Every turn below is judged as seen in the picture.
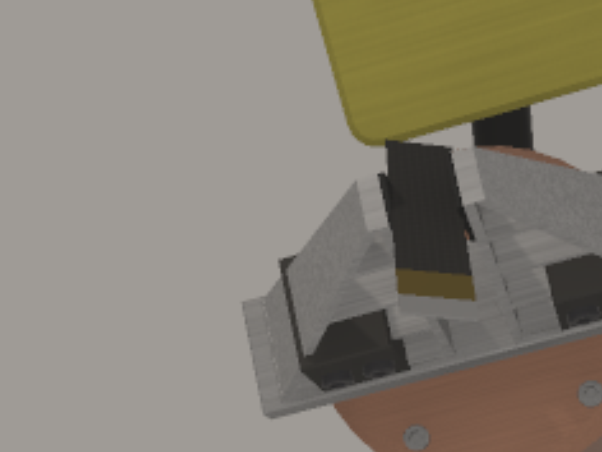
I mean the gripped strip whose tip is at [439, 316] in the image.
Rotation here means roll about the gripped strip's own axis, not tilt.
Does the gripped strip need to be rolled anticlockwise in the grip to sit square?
yes
